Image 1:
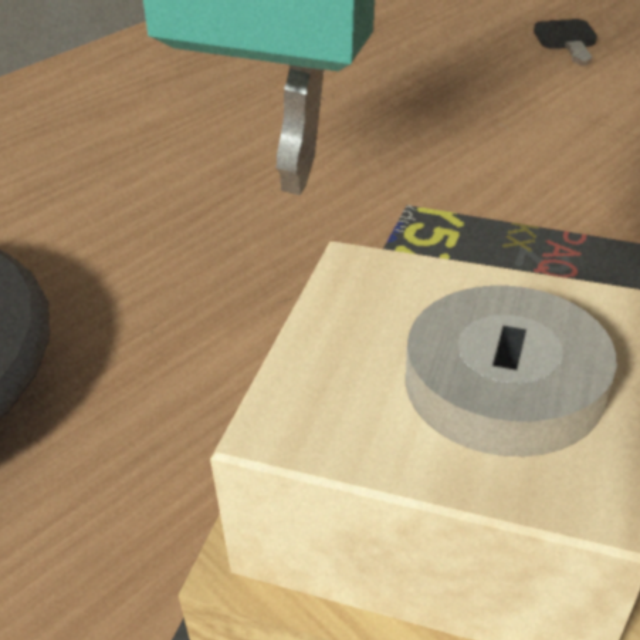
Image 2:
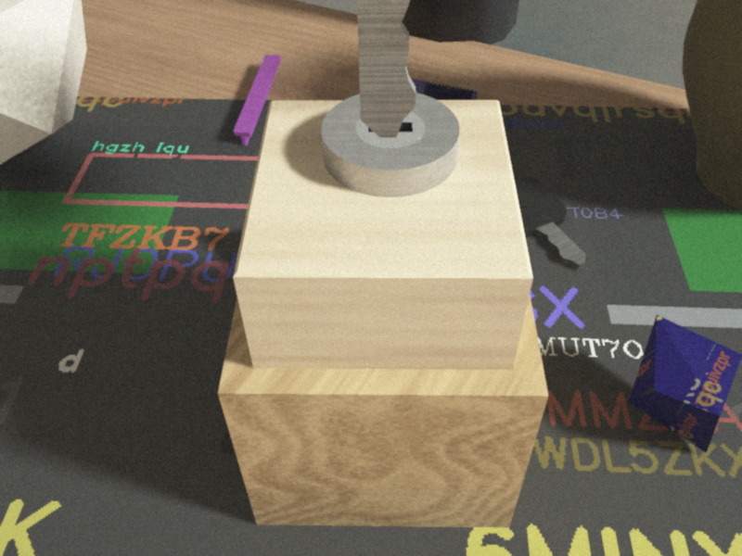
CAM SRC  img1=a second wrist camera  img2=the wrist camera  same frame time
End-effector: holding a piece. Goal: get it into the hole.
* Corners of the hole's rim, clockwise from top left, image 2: [368, 122], [412, 122], [412, 132], [368, 132]
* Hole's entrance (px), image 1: [509, 347]
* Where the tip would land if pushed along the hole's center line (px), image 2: [387, 229]
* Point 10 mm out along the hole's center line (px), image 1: [518, 290]
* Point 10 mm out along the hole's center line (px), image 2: [390, 84]

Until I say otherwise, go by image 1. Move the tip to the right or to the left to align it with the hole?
Right

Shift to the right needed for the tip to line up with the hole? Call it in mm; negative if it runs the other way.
+30.5
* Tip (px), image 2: [388, 133]

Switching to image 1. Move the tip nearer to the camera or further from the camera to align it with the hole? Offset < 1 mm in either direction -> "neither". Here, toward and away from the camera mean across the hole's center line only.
Nearer
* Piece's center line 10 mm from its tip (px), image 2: [388, 72]
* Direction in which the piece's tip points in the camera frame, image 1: [-0.08, 0.70, 0.71]
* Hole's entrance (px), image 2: [390, 127]

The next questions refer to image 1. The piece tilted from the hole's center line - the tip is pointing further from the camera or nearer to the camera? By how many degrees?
1° further

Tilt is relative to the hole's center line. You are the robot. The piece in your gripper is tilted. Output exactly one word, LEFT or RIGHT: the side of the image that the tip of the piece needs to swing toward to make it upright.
RIGHT

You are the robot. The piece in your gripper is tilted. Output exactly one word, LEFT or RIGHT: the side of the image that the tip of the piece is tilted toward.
LEFT
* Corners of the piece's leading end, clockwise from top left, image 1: [287, 181], [306, 186], [300, 195], [281, 190]
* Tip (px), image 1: [293, 188]
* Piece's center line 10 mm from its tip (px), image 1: [299, 120]
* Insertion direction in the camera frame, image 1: [0.05, 0.73, 0.69]
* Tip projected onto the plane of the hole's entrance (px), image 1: [300, 307]
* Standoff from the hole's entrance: 20.4 mm

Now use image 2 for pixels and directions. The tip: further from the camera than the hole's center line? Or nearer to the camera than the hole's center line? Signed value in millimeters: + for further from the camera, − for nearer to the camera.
-31.4

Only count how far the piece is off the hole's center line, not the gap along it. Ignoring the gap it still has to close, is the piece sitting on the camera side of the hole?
Yes
